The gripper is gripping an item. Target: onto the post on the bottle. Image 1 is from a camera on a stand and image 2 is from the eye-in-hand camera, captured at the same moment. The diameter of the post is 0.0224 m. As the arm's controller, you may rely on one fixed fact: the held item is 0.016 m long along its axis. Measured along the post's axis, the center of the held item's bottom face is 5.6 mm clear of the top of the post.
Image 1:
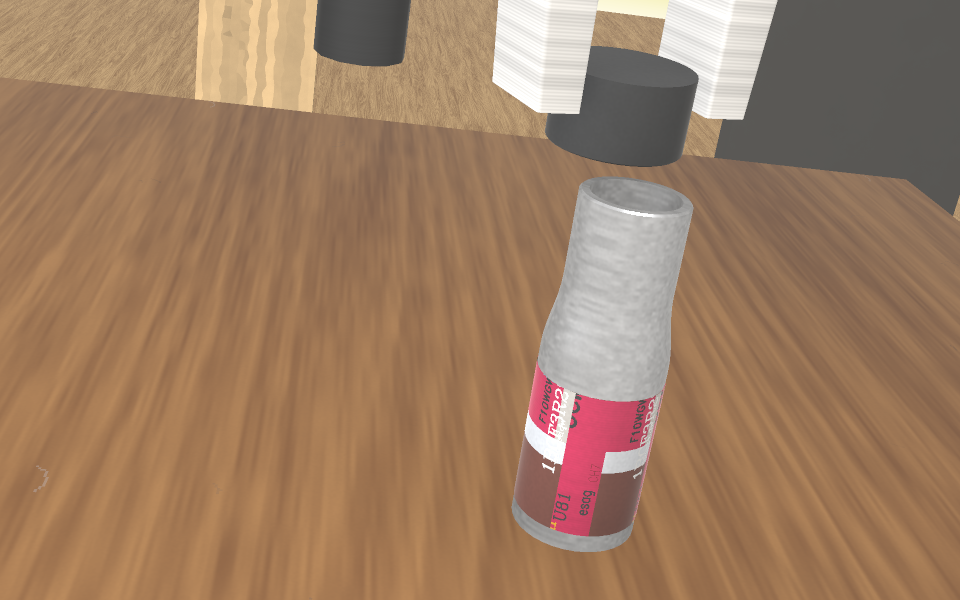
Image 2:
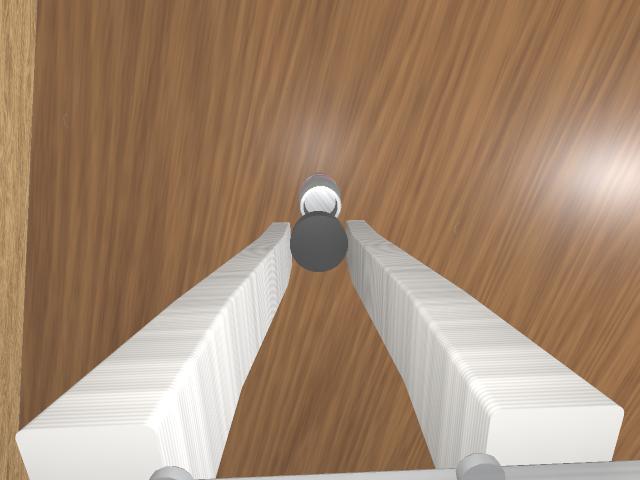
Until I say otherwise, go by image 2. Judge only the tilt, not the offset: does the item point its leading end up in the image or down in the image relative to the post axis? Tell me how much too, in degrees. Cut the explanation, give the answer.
Down, 2°

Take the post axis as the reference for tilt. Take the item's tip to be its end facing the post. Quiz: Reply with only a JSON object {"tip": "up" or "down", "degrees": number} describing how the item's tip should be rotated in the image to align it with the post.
{"tip": "up", "degrees": 2}

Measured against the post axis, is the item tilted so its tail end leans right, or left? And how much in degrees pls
Right, 1°

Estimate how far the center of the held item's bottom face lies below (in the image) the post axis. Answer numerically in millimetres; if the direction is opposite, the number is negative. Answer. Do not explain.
15

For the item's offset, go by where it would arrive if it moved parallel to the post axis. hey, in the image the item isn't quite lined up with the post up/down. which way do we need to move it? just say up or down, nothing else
up

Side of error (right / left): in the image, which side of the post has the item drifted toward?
Left

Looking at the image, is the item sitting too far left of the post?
Yes
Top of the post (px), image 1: (636, 194)
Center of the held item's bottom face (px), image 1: (613, 142)
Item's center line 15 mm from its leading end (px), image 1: (627, 70)
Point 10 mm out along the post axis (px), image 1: (646, 145)
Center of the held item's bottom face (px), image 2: (318, 237)
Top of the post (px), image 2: (320, 206)
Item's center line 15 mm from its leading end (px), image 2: (319, 243)
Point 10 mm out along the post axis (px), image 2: (320, 209)
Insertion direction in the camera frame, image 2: [-0.02, -0.26, 0.96]
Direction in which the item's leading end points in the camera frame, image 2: [-0.04, -0.23, 0.97]
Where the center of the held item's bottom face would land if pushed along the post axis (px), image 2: (318, 234)
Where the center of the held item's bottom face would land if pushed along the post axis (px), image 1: (608, 169)

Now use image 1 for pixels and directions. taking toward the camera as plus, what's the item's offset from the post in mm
-14 mm

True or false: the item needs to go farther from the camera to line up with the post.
False
